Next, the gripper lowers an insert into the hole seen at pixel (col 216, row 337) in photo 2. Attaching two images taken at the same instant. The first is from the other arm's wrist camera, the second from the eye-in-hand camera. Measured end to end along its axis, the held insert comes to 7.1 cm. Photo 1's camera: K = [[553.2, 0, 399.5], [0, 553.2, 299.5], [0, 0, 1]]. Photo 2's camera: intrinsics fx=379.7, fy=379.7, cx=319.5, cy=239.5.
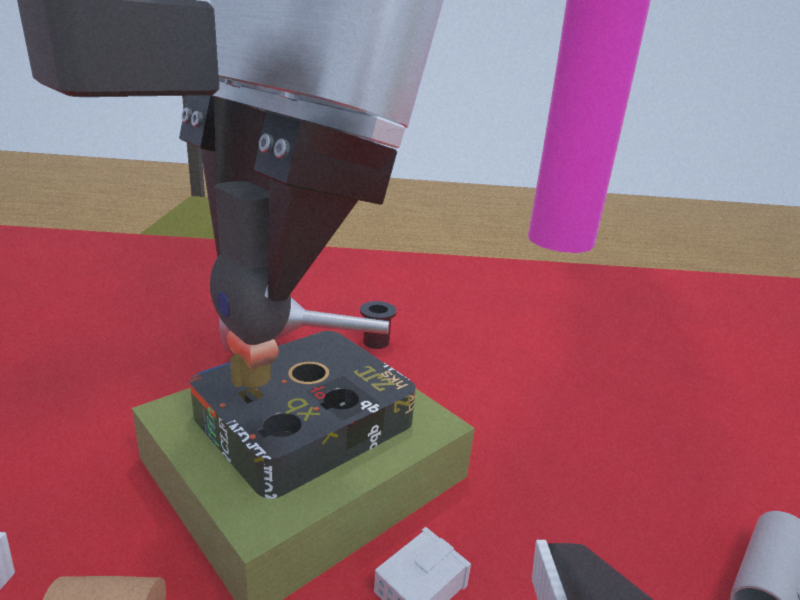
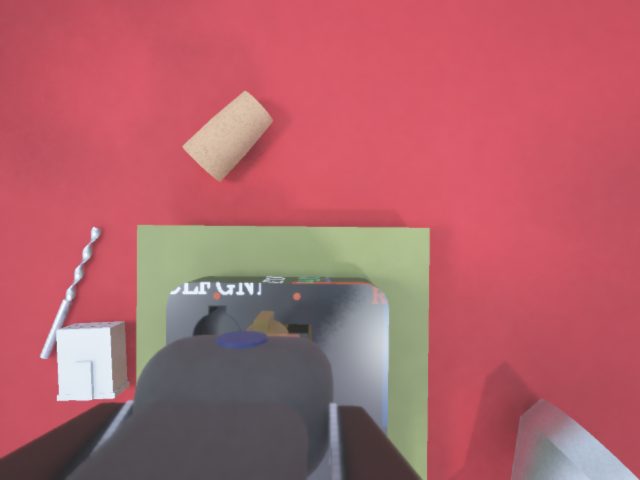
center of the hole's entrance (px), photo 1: [282, 424]
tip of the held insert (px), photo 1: [254, 378]
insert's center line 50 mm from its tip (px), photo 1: [247, 251]
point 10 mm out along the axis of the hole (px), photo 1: [281, 401]
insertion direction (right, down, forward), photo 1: [-0.07, 0.90, 0.43]
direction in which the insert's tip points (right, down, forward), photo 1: [-0.07, 0.90, 0.43]
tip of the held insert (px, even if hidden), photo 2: [267, 342]
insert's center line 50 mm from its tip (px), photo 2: [213, 455]
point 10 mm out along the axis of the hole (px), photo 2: [206, 347]
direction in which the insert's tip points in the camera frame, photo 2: [-0.01, -0.01, 1.00]
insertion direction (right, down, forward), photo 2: [-0.01, -0.01, 1.00]
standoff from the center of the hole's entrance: 11.8 mm
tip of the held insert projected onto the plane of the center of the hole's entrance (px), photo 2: [272, 330]
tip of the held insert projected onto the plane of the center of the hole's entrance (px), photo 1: [255, 405]
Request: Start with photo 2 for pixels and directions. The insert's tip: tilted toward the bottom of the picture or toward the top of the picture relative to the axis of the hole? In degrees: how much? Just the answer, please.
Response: 0 deg
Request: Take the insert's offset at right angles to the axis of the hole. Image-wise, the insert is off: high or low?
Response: High
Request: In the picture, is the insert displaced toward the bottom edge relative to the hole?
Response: No
